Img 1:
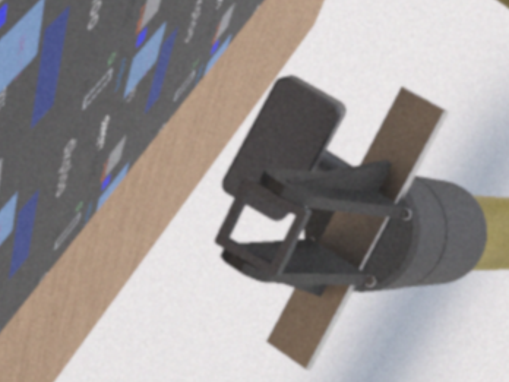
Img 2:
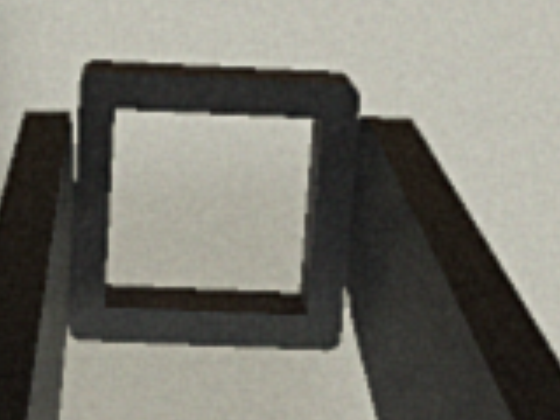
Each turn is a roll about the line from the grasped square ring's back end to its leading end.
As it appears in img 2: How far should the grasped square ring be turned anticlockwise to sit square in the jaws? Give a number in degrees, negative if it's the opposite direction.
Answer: 2
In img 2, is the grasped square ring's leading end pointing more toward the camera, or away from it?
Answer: Away
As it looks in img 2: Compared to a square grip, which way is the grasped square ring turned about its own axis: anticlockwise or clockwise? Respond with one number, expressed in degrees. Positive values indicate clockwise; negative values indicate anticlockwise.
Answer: 2
